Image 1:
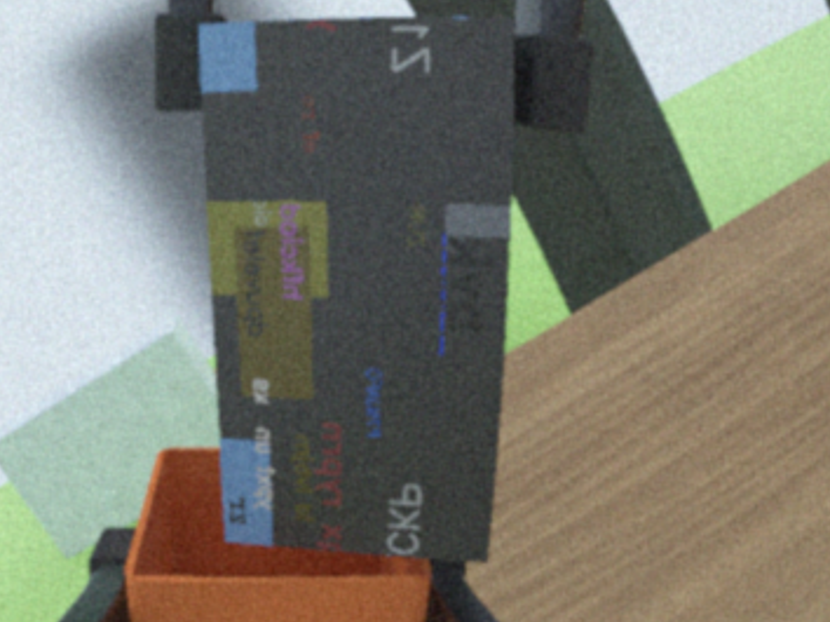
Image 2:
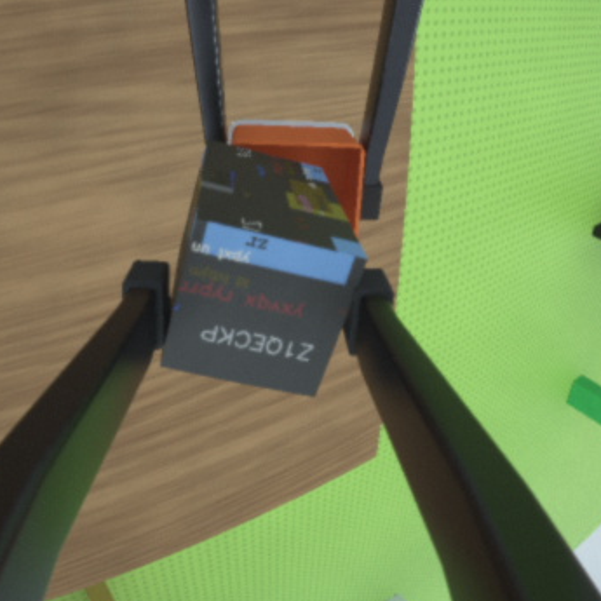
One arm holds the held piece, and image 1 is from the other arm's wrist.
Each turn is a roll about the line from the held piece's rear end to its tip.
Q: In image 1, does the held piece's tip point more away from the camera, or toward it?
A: Away

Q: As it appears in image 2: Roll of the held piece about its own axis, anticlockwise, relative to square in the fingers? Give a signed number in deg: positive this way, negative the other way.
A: -13.4
